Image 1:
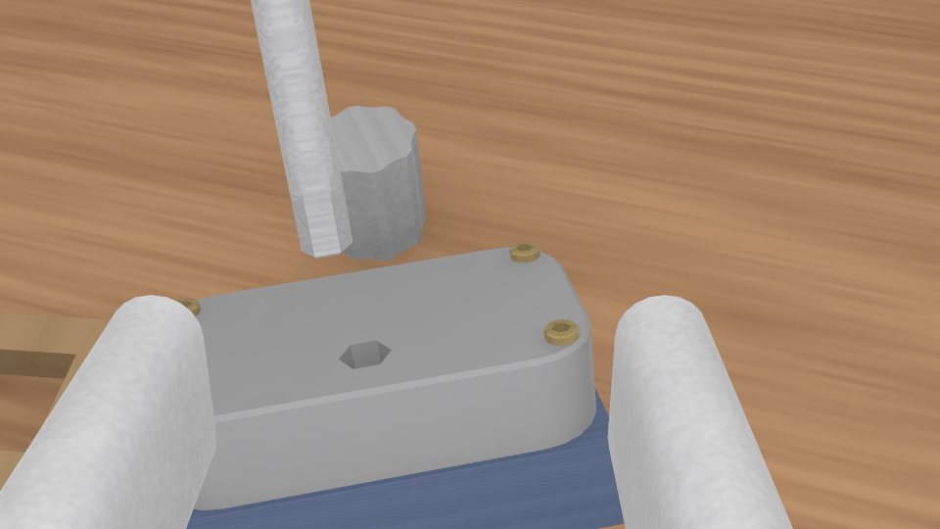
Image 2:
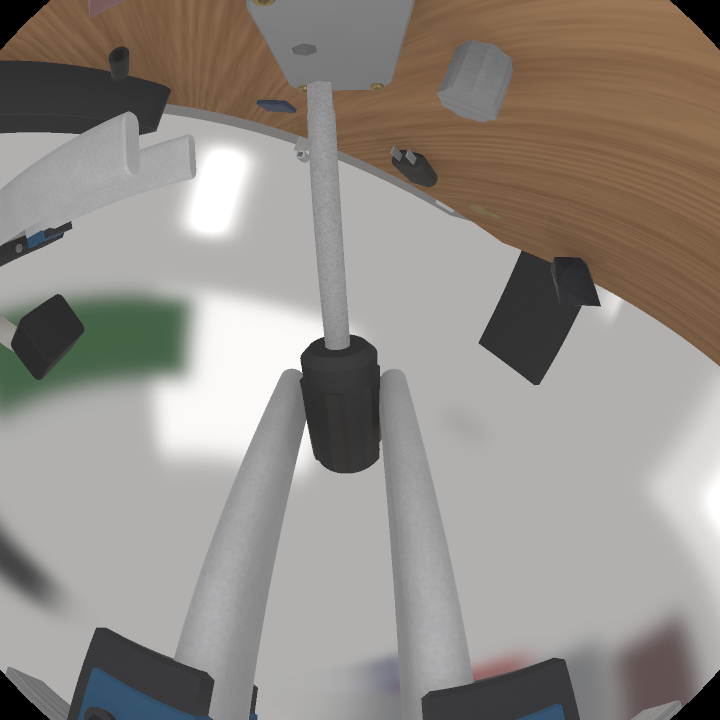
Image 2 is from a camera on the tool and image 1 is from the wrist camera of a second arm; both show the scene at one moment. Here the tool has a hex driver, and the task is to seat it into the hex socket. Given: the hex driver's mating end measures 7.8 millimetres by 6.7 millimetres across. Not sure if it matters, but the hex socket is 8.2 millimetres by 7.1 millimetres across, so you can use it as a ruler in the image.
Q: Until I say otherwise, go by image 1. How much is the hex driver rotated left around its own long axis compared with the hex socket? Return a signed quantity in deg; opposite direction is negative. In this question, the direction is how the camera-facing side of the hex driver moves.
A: -1
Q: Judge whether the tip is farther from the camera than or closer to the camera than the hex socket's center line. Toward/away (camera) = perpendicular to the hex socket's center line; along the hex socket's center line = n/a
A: farther
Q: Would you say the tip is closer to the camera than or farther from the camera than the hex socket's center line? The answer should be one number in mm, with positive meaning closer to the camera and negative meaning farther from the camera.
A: -5.4
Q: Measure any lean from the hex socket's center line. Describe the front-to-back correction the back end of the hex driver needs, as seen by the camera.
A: Leaning toward the camera
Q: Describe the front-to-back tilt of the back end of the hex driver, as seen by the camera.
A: Leaning away from the camera
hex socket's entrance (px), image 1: (365, 354)
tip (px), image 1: (327, 249)
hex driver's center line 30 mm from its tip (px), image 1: (289, 51)
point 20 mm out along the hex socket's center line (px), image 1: (343, 237)
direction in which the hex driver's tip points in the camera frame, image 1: [0.12, 0.90, 0.41]
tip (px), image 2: (319, 84)
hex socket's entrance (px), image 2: (304, 49)
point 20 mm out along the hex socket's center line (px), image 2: (302, 100)
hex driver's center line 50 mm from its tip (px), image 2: (329, 246)
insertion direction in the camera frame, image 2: [0.00, -0.90, -0.44]
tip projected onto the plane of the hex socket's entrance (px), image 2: (321, 43)
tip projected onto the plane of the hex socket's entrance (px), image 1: (345, 340)
